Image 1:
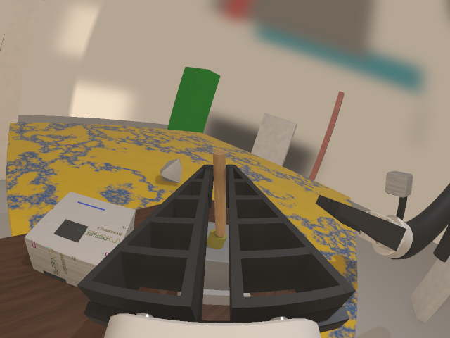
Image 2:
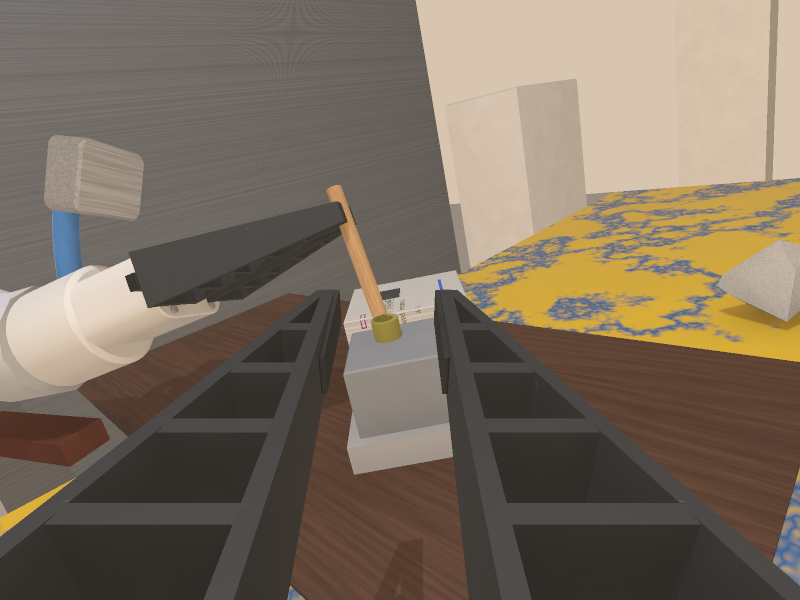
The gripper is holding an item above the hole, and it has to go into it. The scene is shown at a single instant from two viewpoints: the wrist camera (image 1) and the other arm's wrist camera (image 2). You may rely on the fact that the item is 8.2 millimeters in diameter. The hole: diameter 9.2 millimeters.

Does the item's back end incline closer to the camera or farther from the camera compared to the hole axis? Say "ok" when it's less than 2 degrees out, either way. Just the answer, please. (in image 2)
Farther
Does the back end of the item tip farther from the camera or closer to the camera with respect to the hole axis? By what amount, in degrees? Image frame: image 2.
Farther, 20 degrees
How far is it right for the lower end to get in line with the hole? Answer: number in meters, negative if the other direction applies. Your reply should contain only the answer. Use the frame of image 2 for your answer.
0.0018
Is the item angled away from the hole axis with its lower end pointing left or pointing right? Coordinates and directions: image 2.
Right
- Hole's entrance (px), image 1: [218, 234]
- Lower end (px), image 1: [220, 233]
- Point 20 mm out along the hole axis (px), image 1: [225, 214]
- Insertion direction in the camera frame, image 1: [-0.29, 0.92, 0.26]
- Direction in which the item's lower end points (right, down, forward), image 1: [0.00, 0.88, 0.48]
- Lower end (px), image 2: [379, 315]
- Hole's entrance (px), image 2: [384, 318]
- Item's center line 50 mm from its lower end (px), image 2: [347, 226]
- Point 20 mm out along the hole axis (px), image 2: [376, 282]
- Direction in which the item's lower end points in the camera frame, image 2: [0.34, 0.94, -0.03]
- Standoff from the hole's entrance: 0.0026 m
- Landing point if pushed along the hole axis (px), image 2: [381, 320]
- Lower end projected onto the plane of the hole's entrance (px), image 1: [219, 235]
